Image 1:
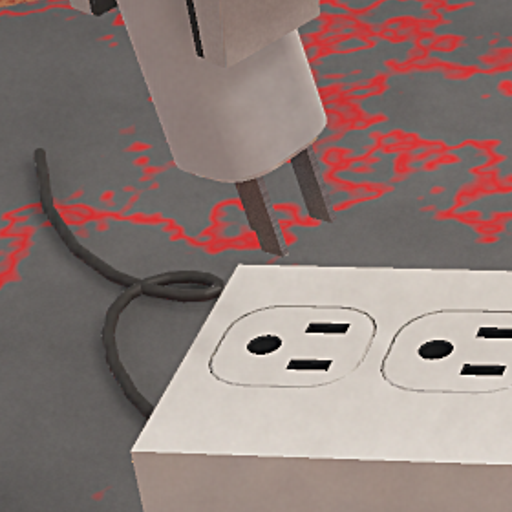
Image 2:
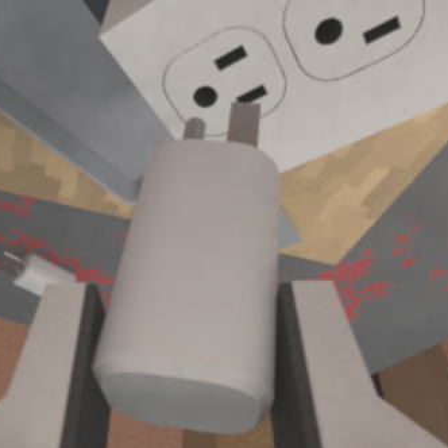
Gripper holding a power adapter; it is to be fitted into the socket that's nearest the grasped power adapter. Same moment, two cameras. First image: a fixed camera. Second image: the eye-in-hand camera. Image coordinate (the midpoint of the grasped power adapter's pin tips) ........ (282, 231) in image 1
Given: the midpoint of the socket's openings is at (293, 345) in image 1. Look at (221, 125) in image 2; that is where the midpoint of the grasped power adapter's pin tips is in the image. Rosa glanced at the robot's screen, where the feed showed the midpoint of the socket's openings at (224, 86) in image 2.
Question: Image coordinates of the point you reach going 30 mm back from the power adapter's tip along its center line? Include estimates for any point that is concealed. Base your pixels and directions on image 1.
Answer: (235, 96)

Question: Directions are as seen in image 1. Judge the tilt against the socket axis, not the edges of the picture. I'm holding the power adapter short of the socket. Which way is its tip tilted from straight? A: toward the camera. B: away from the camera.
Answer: A

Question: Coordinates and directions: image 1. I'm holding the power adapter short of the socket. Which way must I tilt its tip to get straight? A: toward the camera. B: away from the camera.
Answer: B

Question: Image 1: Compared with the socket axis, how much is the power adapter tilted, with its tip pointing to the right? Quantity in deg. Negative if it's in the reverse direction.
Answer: 8

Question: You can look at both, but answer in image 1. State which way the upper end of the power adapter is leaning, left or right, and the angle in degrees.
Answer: Left, 8 degrees

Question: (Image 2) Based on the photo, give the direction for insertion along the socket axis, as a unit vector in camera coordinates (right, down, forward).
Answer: [0.03, -0.74, 0.67]

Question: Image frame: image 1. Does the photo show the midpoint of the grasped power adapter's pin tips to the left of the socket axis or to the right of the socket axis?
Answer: right

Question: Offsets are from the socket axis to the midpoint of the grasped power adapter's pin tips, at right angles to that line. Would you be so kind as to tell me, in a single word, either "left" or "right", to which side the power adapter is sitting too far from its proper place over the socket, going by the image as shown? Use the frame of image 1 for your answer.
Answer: right

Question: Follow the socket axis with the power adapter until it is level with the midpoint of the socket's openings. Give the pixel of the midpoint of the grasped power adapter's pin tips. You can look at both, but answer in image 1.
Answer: (300, 333)

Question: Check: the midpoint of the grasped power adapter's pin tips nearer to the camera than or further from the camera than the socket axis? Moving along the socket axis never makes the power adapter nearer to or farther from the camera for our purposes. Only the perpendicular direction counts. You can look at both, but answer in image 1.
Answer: further

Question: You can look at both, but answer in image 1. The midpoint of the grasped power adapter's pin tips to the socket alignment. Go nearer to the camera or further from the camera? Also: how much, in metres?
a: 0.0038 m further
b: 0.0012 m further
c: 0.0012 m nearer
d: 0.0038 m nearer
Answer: d

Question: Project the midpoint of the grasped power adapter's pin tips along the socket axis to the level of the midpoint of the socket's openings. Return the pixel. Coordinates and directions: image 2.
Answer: (217, 74)

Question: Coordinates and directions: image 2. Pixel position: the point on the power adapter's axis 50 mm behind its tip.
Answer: (192, 320)

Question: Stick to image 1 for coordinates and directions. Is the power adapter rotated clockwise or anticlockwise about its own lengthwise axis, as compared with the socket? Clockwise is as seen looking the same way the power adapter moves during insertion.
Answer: clockwise

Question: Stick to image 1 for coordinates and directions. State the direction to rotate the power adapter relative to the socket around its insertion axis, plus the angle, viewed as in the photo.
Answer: counterclockwise, 30°

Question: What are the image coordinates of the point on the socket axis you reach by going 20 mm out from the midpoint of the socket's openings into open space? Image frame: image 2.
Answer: (227, 130)

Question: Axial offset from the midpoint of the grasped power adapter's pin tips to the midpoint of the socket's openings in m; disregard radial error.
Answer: 0.0235 m

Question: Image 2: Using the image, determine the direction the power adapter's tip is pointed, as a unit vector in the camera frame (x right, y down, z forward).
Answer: [0.16, -0.79, 0.60]
